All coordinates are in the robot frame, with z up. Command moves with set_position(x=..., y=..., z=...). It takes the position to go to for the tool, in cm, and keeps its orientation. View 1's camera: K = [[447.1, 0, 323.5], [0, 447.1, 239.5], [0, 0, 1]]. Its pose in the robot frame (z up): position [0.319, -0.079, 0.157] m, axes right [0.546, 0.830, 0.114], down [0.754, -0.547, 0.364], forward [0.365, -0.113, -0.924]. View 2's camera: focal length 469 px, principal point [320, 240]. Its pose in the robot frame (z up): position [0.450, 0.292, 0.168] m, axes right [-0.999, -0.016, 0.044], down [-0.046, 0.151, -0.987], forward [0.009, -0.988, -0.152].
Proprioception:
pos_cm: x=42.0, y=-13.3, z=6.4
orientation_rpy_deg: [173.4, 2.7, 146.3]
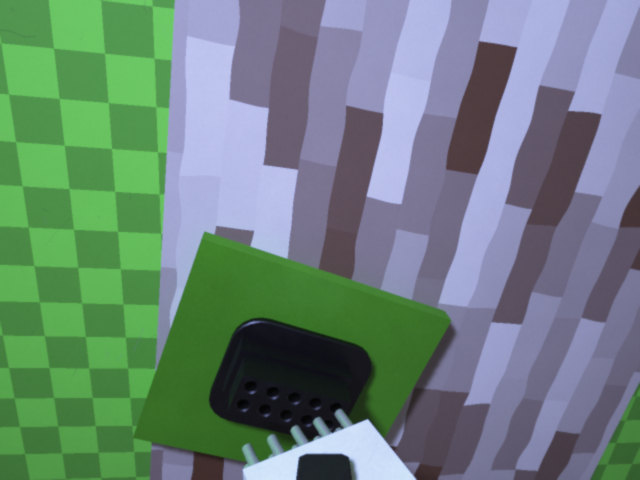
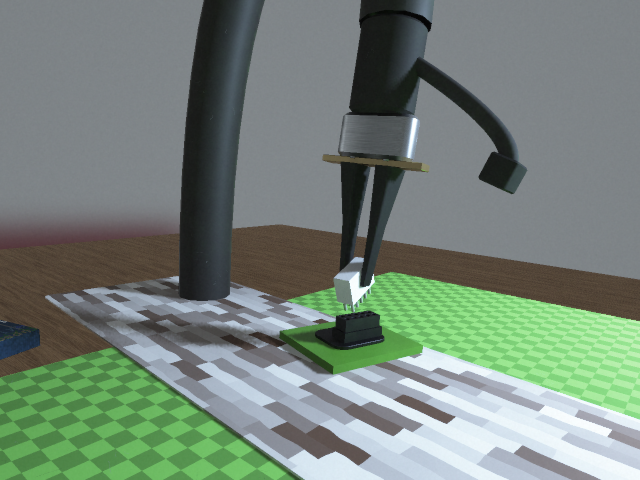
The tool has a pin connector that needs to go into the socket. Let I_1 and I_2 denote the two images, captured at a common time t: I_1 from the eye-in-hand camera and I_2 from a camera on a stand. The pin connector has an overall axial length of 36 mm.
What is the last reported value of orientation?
[173.4, 2.7, 146.3]
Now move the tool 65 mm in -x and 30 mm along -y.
set_position(x=35.5, y=-16.3, z=6.4)
